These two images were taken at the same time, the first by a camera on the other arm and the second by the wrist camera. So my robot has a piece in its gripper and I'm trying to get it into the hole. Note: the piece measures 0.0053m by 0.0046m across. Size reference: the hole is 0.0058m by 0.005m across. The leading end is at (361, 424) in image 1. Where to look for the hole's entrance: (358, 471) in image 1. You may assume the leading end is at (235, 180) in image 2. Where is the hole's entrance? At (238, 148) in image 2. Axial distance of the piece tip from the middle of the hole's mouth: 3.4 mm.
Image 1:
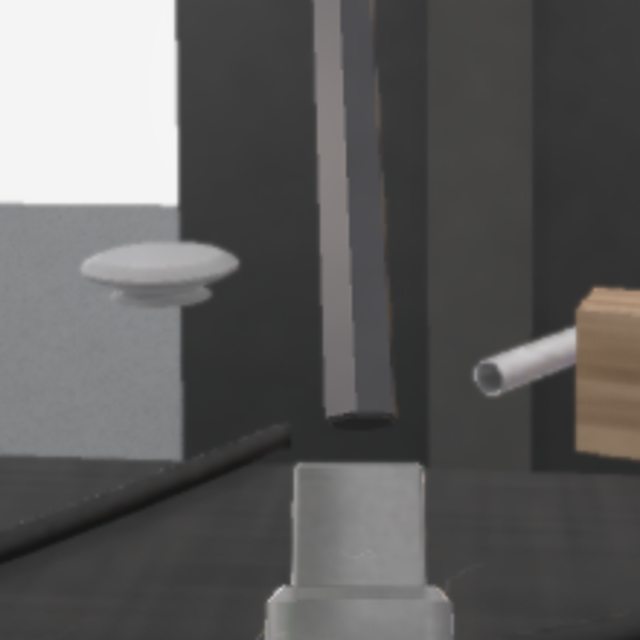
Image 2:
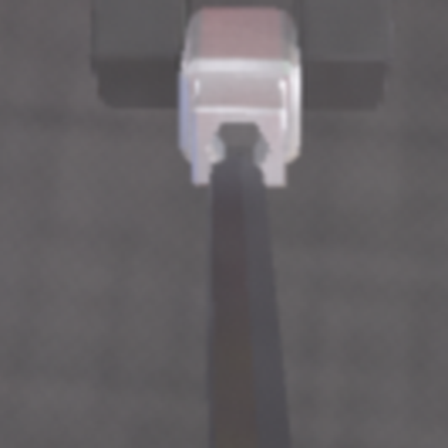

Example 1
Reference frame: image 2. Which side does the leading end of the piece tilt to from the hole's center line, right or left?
Left

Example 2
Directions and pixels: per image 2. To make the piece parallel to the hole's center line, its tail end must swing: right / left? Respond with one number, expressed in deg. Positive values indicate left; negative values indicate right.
+2.2

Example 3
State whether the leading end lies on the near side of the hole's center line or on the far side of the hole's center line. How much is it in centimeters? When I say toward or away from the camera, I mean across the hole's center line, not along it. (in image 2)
Far side, 0.1 cm

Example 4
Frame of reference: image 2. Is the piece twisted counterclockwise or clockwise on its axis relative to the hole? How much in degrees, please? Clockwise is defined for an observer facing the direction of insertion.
Counterclockwise, 21.8 degrees

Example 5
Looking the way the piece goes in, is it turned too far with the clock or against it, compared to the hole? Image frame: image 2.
Against it

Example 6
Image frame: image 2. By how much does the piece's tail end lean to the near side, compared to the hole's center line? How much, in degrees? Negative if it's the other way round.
0.0
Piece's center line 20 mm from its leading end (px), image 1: (350, 155)
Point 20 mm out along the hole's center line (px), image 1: (357, 189)
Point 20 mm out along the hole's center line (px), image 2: (235, 260)
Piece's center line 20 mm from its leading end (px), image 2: (241, 301)
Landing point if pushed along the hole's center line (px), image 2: (235, 163)
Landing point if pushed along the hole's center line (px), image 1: (362, 475)
